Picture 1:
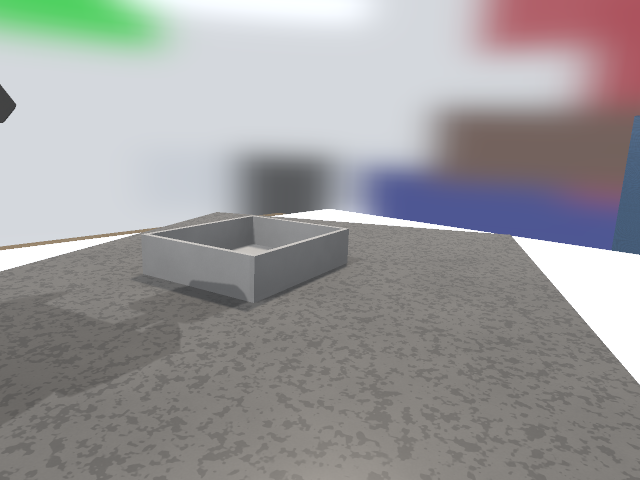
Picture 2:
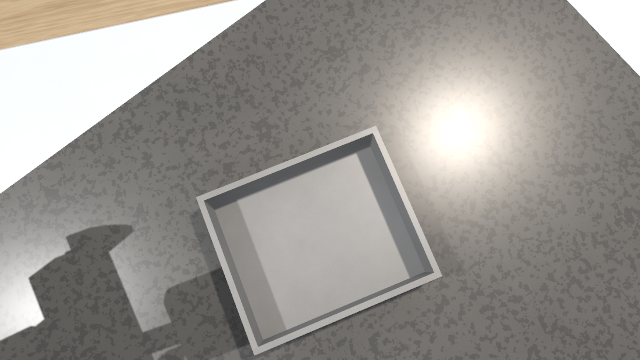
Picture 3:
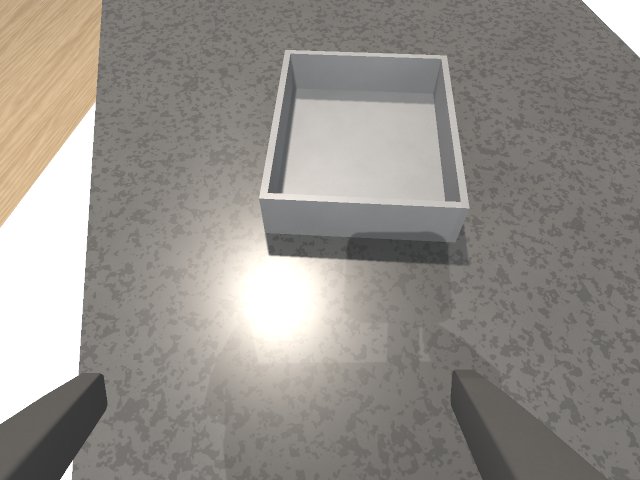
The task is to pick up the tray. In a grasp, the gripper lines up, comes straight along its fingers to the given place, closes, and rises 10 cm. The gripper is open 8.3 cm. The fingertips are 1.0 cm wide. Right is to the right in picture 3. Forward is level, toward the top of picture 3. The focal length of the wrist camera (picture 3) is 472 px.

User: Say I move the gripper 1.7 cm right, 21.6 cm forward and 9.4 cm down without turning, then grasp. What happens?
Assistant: It's held firmly, and lifts cleanly.

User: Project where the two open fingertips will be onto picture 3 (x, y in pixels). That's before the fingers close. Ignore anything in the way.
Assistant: [268, 106] and [393, 105]

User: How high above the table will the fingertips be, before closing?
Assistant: 1.4 cm
